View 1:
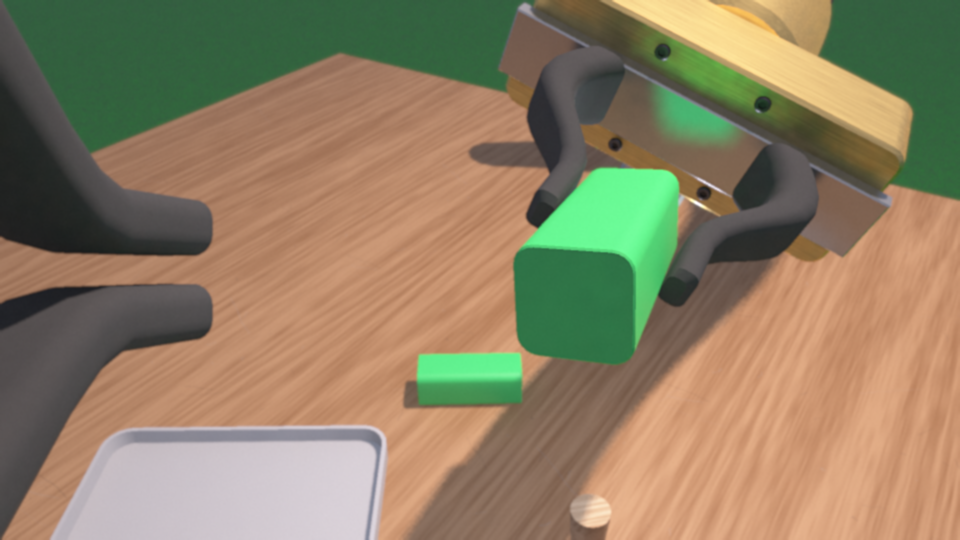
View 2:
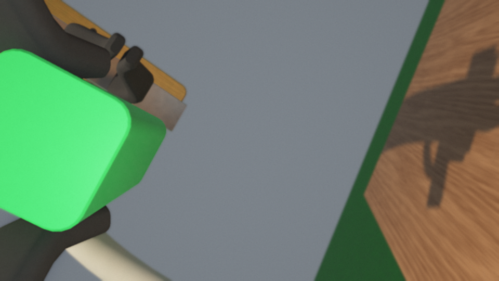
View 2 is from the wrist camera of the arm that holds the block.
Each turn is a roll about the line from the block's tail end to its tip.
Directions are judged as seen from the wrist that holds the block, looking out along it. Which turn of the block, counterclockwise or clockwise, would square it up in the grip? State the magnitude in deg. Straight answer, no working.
counterclockwise, 28°

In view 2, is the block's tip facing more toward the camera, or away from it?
away
